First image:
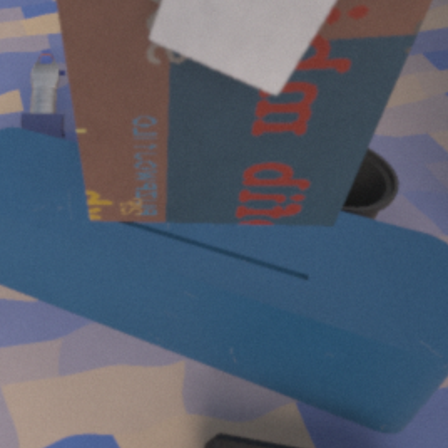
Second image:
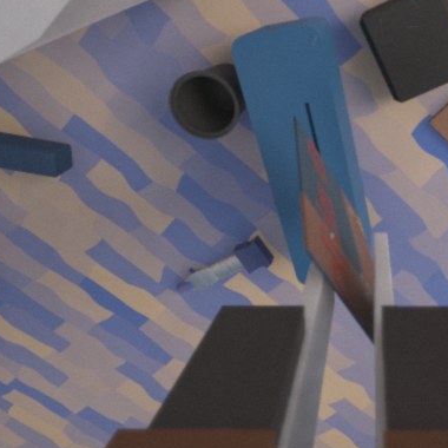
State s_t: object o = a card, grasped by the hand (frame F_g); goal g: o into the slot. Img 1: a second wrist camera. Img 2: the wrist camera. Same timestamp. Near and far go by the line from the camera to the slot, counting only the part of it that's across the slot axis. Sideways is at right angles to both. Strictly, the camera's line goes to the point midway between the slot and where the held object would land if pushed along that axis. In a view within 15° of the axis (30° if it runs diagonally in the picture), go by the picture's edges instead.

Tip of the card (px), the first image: [204, 222]
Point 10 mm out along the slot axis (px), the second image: [317, 171]

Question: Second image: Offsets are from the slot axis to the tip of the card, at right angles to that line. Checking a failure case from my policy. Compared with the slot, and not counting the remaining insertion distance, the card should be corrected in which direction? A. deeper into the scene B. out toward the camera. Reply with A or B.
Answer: A

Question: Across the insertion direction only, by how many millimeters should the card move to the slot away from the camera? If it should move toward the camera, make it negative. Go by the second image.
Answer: +4.8 mm
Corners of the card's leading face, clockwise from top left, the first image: [96, 218], [325, 223], [326, 226], [96, 221]

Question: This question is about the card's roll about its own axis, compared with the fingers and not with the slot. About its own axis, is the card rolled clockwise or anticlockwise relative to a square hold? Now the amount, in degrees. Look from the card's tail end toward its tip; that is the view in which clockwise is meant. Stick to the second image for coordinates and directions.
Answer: Anticlockwise, 26 deg
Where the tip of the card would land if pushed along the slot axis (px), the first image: [194, 262]

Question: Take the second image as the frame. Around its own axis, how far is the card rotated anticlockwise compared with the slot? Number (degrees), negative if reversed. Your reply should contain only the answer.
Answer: 17

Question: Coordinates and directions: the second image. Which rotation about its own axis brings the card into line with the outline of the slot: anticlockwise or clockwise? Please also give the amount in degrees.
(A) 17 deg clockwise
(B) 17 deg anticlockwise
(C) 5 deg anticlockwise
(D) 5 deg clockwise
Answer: A
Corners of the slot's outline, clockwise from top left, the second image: [304, 104], [308, 104], [334, 213], [330, 213]
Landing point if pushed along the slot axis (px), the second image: [333, 155]
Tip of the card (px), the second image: [328, 170]
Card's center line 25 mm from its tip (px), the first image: [211, 164]
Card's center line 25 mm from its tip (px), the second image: [335, 200]
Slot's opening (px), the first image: [191, 241]
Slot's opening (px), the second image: [320, 161]

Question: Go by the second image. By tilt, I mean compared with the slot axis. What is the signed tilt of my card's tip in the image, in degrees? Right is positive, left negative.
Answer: -12°

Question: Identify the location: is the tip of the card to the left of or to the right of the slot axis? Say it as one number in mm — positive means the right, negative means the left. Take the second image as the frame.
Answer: 4.5
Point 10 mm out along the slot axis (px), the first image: [196, 217]

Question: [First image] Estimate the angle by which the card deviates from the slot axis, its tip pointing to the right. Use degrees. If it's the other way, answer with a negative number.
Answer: 3

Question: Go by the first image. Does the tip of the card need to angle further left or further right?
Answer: Further left
